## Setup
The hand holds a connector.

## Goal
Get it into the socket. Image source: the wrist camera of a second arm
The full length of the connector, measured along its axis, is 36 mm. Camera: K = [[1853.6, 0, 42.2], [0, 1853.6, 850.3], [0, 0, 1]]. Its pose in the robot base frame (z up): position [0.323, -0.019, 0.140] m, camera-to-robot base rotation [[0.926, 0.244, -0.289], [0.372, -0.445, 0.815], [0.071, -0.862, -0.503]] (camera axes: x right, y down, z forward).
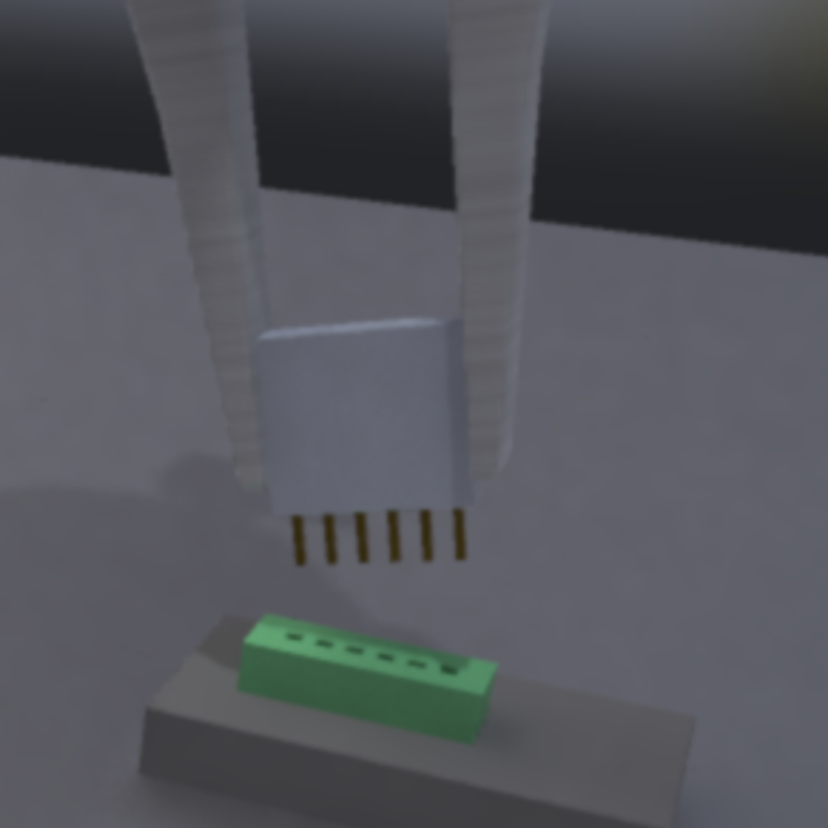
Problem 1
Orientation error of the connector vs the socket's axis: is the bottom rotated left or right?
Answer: right
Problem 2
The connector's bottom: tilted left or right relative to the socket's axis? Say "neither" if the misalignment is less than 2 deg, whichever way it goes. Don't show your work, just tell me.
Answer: right
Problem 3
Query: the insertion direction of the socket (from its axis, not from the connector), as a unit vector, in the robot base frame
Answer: [0.00, 0.00, -1.00]
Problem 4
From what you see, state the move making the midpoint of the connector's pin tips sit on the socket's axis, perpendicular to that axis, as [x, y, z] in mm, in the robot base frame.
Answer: [1.1, -0.8, 0.0]
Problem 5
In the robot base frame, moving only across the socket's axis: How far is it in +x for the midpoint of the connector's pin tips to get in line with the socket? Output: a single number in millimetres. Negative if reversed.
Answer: 1
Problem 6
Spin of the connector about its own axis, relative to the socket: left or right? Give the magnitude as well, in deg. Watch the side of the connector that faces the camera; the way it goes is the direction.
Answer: 0 deg
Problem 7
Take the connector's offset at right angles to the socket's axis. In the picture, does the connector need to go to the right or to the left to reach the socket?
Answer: It needs to go to the right.
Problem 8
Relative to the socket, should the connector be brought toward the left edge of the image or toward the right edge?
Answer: It should be brought toward the right edge.
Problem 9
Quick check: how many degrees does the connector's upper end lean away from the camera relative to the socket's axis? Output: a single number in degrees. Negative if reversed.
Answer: 4
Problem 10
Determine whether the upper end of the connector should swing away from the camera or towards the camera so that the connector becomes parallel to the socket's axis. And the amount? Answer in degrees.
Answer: 4 deg towards
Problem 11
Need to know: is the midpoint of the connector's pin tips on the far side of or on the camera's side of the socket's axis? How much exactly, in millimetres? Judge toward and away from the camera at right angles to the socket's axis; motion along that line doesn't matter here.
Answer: 1 mm to the far side
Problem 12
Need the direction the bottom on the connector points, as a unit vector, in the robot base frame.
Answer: [0.24, -0.03, -0.97]
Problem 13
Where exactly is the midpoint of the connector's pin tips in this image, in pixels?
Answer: [380, 561]
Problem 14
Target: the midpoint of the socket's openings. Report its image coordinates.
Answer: [370, 652]
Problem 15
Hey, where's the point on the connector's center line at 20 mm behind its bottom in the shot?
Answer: [371, 434]
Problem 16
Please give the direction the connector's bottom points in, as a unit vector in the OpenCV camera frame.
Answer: [0.14, 0.91, 0.39]
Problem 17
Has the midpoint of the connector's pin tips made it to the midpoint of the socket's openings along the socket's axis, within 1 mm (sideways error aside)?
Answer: no
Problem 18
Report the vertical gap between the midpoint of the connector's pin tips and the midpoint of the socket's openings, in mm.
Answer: 15
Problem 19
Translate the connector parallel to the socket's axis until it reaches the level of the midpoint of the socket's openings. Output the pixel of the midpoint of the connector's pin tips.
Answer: [365, 649]
